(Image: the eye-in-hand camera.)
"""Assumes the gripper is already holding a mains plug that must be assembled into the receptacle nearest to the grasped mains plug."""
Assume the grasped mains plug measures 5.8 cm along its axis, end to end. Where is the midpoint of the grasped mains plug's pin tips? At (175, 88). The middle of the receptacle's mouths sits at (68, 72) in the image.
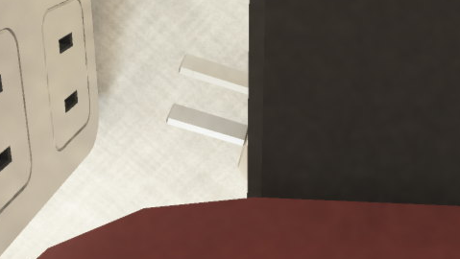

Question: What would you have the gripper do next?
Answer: Swing the mains plug's back end 14° up in the image and 6° towards the camera, pivoting on its tip. Twist it 12° clockwise, as seen from its back end. Shift the mains plug 2.1 mm up in the image and 2.6 mm away from the camera. Then slide it straight in.

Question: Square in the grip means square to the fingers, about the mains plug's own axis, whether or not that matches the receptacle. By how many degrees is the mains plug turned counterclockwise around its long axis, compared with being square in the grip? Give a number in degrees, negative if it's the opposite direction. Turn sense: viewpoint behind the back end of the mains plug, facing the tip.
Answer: 13

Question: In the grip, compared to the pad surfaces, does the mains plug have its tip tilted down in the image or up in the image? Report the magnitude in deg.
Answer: Up, 16°

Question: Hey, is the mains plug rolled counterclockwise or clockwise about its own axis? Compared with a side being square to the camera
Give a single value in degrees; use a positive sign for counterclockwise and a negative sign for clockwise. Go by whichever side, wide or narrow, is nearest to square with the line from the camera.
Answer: 31

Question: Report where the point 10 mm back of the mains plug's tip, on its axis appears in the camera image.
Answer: (221, 102)

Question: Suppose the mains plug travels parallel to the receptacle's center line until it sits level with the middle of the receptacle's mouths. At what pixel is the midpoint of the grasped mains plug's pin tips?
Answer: (64, 82)
